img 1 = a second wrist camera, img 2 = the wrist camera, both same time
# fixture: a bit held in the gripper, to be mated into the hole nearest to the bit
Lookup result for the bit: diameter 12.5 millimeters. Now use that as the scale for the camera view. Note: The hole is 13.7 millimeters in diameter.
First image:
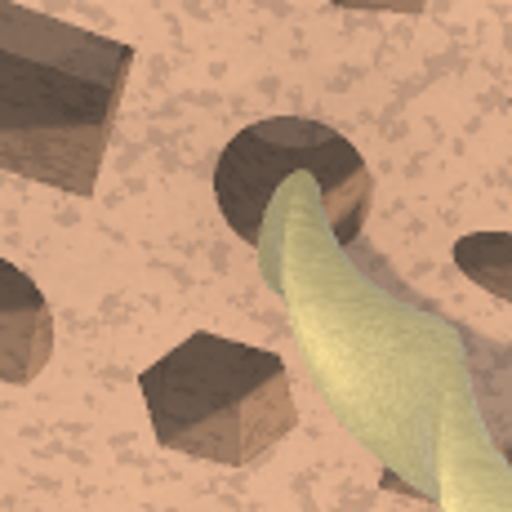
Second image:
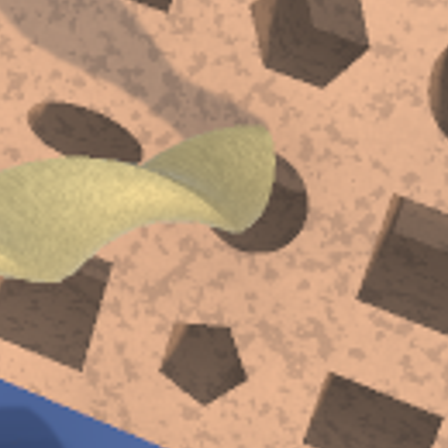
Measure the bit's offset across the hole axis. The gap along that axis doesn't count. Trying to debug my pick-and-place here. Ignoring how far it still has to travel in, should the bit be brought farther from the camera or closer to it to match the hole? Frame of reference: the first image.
Closer
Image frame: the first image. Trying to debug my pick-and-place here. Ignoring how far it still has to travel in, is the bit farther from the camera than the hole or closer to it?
Farther
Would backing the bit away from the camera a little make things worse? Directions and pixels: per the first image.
Yes
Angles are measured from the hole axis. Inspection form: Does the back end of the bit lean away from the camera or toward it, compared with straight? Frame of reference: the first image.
The back end leans 7° away from the camera.
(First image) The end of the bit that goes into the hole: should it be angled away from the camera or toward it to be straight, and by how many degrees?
Away from the camera, 7°
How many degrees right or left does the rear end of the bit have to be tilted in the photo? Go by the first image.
21° left.
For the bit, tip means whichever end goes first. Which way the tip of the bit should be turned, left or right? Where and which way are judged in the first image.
It should be turned to the right.
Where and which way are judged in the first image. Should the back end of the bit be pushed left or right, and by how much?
Left, 21°
